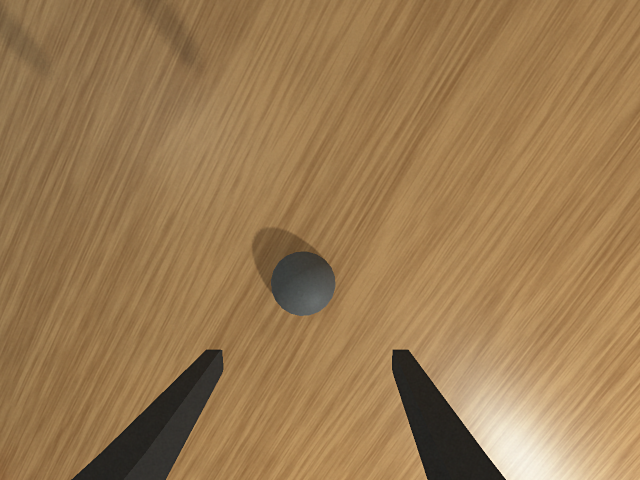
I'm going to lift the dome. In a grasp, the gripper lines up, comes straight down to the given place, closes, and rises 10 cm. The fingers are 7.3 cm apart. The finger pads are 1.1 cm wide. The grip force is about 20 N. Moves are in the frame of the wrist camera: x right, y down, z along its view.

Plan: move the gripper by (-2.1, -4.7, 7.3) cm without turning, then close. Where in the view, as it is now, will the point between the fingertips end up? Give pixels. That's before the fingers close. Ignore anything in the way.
(280, 246)

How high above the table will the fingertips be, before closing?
1.2 cm

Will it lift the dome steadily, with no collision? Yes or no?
No
